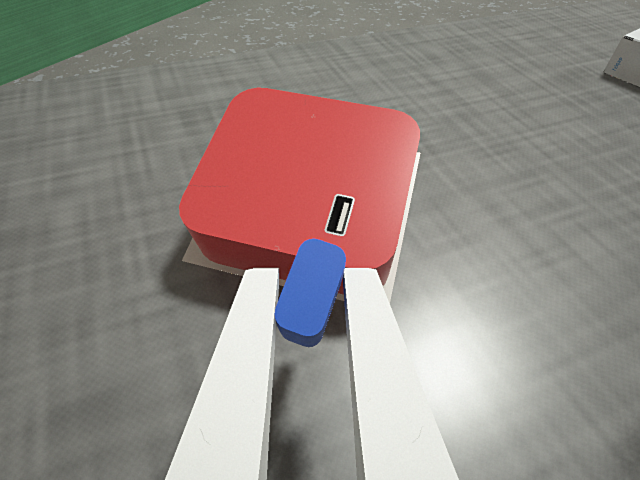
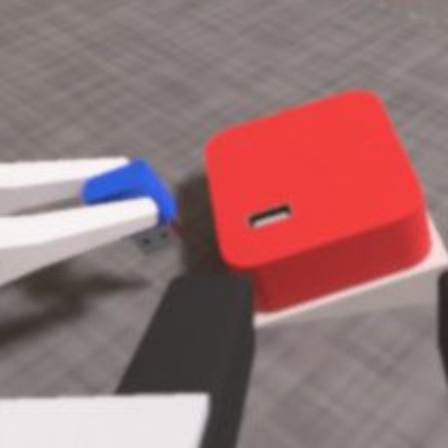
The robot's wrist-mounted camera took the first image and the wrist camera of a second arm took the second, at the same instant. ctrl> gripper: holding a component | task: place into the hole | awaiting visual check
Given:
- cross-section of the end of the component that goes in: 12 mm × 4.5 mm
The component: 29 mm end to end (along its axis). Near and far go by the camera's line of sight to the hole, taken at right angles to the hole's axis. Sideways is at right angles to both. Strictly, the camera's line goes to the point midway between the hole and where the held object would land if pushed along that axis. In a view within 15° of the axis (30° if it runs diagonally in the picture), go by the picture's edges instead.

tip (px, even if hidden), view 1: (311, 312)
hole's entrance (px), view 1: (339, 214)
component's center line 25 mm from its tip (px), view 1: (311, 290)
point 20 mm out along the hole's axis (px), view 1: (340, 171)
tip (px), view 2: (164, 244)
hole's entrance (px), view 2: (269, 215)
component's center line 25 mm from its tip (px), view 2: (121, 190)
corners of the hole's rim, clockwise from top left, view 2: (247, 216), (288, 203), (291, 214), (250, 227)
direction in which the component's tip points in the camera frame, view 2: [0.29, 0.65, 0.70]
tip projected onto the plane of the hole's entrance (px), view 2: (166, 249)
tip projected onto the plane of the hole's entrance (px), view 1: (311, 315)
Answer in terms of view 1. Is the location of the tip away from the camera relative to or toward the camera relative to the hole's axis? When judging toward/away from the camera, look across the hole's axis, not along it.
toward
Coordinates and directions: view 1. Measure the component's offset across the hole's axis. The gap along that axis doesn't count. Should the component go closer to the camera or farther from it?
Farther
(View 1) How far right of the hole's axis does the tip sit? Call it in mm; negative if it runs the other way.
-8.8
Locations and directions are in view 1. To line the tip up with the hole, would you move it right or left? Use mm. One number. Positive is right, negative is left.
8.8
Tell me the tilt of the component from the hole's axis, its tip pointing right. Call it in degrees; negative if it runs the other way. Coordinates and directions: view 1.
-2.7
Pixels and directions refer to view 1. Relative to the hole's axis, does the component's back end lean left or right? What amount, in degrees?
right, 2.7°
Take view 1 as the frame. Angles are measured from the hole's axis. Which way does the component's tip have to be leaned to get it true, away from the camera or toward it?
Toward
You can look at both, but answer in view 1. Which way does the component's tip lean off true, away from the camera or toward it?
Away
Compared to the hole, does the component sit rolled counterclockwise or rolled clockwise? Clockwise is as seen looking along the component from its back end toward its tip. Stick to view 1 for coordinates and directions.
clockwise
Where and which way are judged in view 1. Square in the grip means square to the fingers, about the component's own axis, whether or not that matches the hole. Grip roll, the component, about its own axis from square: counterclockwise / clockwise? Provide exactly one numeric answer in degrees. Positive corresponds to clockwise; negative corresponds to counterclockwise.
20.2
